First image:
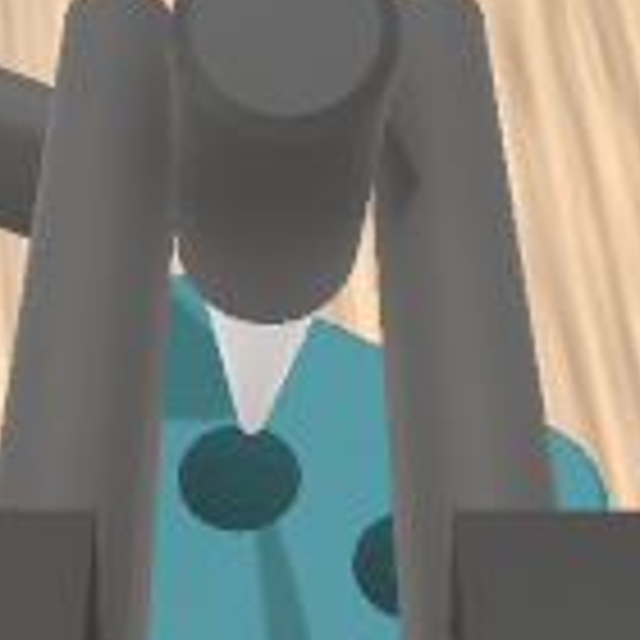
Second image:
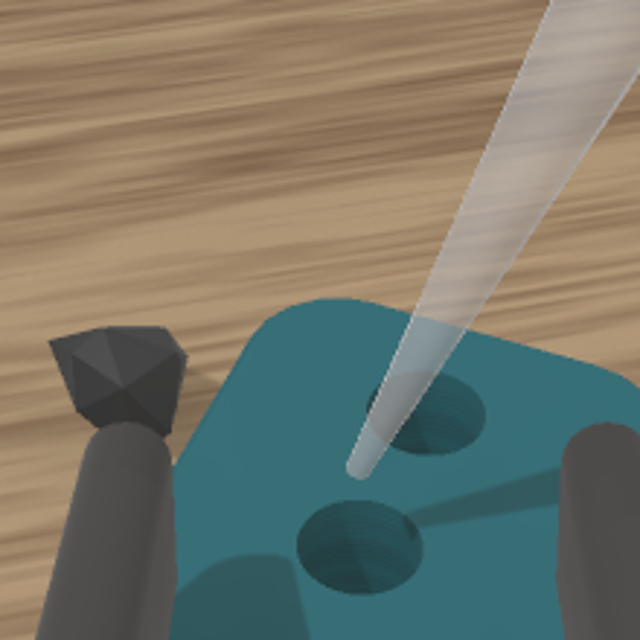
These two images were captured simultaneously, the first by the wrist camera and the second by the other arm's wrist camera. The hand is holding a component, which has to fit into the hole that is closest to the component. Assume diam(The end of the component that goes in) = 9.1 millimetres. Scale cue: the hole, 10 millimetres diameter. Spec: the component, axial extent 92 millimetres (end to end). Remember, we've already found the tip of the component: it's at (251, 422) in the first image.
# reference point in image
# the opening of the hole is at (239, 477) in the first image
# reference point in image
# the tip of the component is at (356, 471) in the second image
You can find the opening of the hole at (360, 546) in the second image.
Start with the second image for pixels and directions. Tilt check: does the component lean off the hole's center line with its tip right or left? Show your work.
Tip at (356, 471)
30 mm back along its center line: (526, 164)
If it were straight, that would be at (377, 159)
The difference has a component of 150.6 px right
At about 14.92 px/mm, that's 150.6 / 14.92 = 10.1 mm
Its top leans asin(10.1 / 30) = 20° that way, so its tip points left
=> left
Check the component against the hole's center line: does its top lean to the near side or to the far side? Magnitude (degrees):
far side, 6°
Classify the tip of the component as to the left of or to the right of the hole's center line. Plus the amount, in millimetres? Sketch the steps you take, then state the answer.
Tip at (356, 471), hole at (360, 546)
Gap along the axis ≈ 7.5 mm
Pushed straight in, it lands at (352, 537)
Its miss has a component of 7.9 px left
Scale that way ≈ 12.75 px/mm
Offset = 7.9 / 12.75 = 0.6 mm
=> left, 0.6 mm
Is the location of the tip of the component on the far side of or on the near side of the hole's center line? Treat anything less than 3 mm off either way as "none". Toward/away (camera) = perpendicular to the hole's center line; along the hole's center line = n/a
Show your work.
The second image: tip at (356, 471), hole at (360, 546)
The first image: tip at (251, 422), hole at (239, 477)
Let g be the gap along the axis, d the offset away from the second image's camera, and s the offset to the right in the second image
s ≈ -0.6 mm
In the second image it looks 5.7 mm out along the axis: 0.66 g + 0.75 d = 5.7
In the first image it looks 1.0 mm across the axis (right is positive): 0.97 d - 0.24 s = 1.0
Solving: g = 7.6 mm, d = 0.9 mm
=> none
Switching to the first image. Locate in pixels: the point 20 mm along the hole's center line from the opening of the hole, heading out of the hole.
(236, 337)
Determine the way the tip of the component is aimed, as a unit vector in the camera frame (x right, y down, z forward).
[-0.03, 0.33, 0.94]
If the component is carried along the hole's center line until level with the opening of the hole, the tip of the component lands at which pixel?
(251, 472)
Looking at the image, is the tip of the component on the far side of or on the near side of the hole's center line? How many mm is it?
far side, 0.4 mm
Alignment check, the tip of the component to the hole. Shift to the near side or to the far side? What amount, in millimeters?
near side, 0.4 mm
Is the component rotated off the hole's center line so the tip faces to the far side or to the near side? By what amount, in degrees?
far side, 21°
